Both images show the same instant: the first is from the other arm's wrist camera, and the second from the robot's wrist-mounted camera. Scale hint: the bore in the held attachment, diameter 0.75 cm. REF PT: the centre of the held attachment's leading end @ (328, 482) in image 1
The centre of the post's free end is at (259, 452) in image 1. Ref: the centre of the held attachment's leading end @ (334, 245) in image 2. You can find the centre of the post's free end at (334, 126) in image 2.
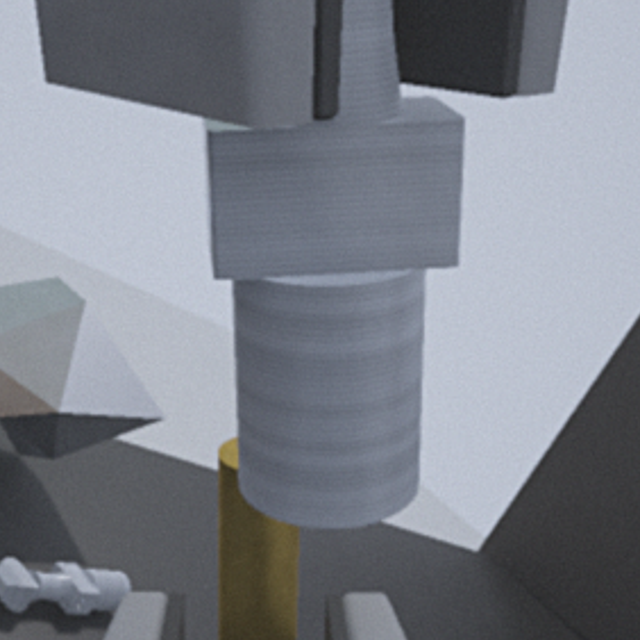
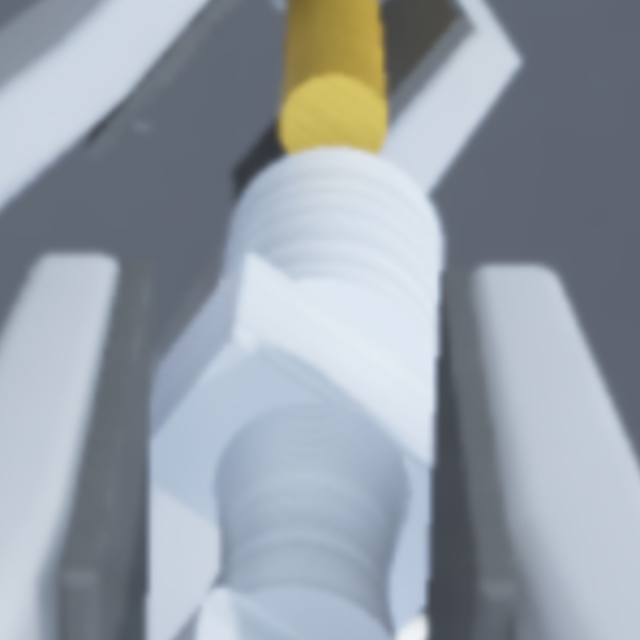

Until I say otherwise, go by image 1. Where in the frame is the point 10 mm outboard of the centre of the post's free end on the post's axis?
(261, 337)
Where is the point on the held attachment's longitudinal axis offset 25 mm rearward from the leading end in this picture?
(327, 161)
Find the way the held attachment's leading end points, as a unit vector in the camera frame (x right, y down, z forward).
[0.03, 0.93, 0.36]
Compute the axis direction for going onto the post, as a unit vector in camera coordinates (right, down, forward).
[-0.01, 0.94, 0.33]
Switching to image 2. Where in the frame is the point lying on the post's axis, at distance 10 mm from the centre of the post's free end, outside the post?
(335, 191)
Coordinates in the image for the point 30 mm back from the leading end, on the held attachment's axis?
(310, 512)
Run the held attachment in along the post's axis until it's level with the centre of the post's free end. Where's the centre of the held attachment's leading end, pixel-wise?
(334, 241)
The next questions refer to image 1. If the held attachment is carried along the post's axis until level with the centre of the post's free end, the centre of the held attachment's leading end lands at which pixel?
(328, 488)
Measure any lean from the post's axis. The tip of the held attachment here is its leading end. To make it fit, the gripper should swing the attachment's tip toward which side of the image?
Left
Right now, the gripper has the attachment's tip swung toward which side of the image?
Right
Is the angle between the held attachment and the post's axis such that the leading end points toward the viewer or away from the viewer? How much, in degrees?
Away, 2.0 degrees
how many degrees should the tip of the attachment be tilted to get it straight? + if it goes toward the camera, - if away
+2.0°
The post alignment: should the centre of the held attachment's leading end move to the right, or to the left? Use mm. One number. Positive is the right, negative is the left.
-5.5
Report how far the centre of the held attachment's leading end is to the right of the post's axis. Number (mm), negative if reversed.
5.5
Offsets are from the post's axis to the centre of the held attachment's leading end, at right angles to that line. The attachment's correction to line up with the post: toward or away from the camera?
Away
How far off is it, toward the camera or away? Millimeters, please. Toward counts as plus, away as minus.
+5.9 mm
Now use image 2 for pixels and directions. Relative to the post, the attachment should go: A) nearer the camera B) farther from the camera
A
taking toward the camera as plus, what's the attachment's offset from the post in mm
-8.1 mm
